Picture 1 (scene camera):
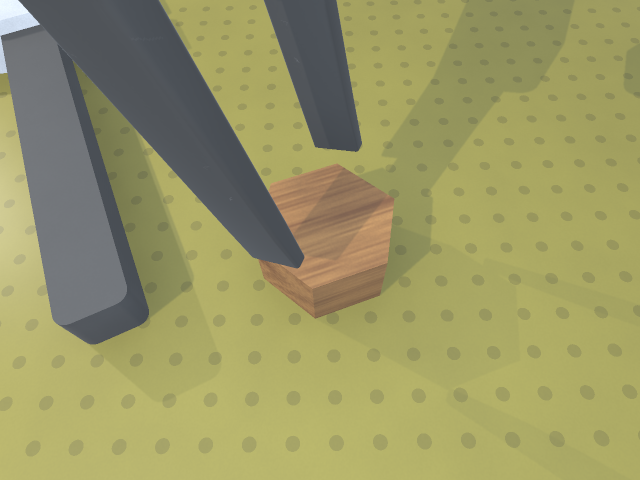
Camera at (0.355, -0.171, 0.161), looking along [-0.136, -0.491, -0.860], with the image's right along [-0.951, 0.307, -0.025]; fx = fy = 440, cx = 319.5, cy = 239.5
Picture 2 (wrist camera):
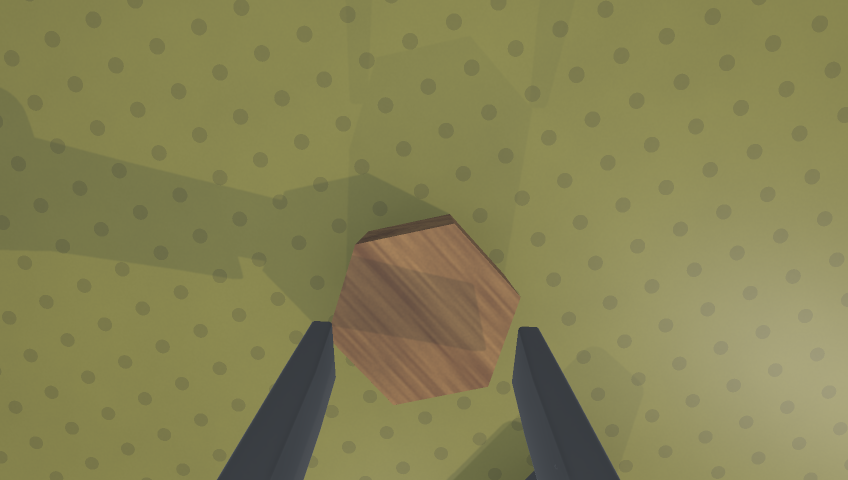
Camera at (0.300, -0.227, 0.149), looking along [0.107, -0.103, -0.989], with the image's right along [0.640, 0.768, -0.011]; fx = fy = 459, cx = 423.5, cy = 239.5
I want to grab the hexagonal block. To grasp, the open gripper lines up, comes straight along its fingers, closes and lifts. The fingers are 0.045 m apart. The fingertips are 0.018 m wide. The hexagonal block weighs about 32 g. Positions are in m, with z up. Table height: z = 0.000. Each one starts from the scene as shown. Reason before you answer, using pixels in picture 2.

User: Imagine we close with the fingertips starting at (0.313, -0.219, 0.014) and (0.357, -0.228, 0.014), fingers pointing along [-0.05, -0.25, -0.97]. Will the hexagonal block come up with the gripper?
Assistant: Open fingertips: (478, 185) and (545, 316)
Their height above the table: 0.014 m
Way in: clear.
The fingers overlap it by 0.012 m from their tips.
They only catch its edge, so the first finger pushes it aside.
Answer: No

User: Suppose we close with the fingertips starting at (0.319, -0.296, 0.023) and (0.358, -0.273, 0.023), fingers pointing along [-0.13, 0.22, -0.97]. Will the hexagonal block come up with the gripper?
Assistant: Open fingertips: (289, 375) and (434, 423)
Their height above the table: 0.023 m
Way in: clear.
The fingers overlap it by 0.003 m from their tips.
They only catch its edge, so the first finger pushes it aside.
Answer: No
